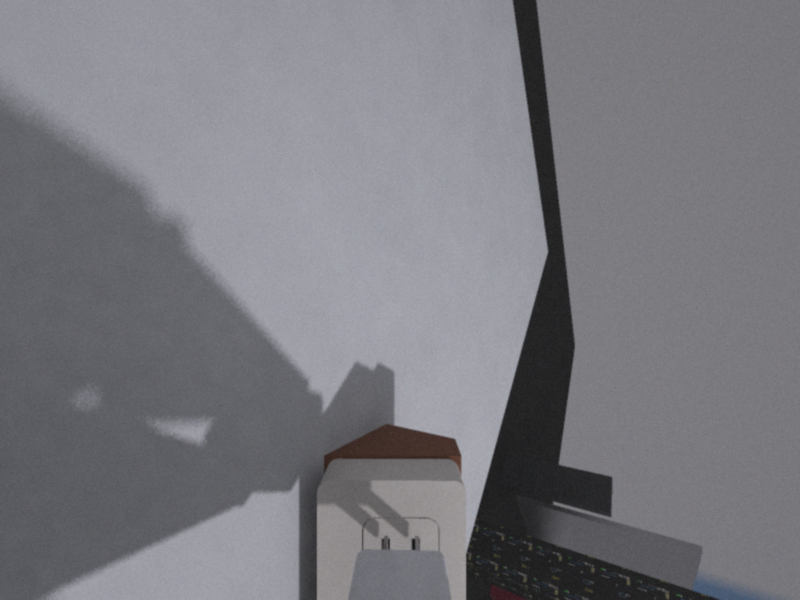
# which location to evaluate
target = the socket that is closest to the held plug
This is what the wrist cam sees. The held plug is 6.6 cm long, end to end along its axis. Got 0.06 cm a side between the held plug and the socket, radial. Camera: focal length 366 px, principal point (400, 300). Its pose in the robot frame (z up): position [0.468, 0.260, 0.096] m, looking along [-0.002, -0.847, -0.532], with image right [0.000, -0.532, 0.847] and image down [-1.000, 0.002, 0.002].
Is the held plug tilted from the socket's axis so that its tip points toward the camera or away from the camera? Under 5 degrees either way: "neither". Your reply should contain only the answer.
neither
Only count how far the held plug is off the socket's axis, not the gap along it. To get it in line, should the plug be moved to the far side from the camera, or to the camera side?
To the far side from the camera, 4.3 mm.
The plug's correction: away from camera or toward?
Away from the camera.
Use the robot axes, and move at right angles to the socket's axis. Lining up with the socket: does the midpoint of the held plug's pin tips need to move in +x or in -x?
-x
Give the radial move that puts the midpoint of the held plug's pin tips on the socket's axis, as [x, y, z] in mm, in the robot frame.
[-4.3, 0.2, -0.3]
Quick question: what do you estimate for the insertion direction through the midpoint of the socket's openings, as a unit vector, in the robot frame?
[0.00, -0.85, -0.53]
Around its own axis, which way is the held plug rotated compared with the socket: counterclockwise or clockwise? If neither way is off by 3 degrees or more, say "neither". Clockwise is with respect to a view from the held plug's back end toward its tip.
neither
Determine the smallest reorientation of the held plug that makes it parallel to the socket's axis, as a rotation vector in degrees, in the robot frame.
[1, 0, 1]
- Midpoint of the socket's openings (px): (400, 548)
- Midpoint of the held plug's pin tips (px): (401, 542)
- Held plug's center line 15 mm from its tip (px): (400, 569)
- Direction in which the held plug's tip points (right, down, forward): [0.02, 0.01, 1.00]
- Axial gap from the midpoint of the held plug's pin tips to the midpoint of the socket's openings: 3.0 mm
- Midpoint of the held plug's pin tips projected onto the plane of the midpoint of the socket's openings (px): (401, 537)
